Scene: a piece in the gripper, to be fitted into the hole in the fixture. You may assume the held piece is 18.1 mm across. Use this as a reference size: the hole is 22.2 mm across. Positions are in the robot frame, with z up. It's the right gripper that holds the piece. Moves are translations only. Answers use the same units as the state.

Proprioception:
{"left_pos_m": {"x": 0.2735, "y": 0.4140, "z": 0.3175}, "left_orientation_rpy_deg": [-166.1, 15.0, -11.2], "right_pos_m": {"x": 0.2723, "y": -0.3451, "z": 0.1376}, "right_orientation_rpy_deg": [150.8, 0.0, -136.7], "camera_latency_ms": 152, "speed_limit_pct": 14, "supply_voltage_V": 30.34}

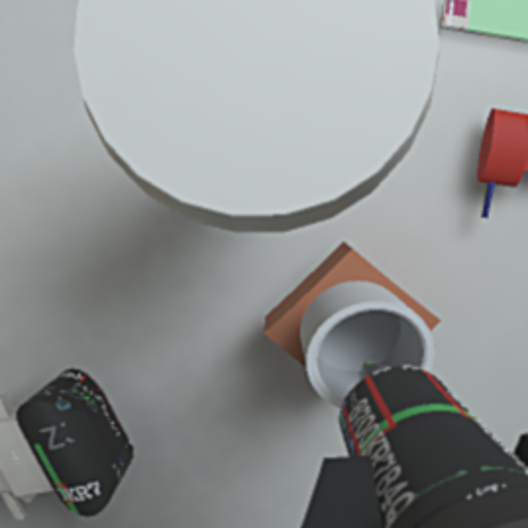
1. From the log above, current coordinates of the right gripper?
{"x": 0.2723, "y": -0.3451, "z": 0.1376}

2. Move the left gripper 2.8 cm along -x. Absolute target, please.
{"x": 0.2455, "y": 0.4140, "z": 0.3175}
